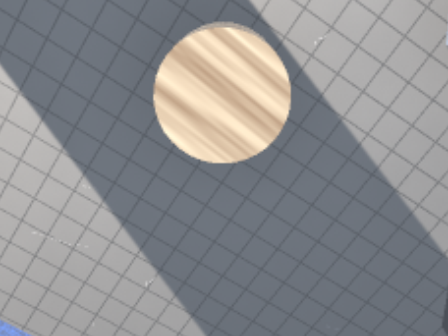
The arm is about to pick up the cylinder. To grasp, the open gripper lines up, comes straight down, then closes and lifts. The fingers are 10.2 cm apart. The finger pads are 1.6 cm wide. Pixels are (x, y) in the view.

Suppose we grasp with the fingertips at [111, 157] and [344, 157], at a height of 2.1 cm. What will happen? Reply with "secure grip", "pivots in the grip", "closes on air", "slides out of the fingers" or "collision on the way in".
slides out of the fingers
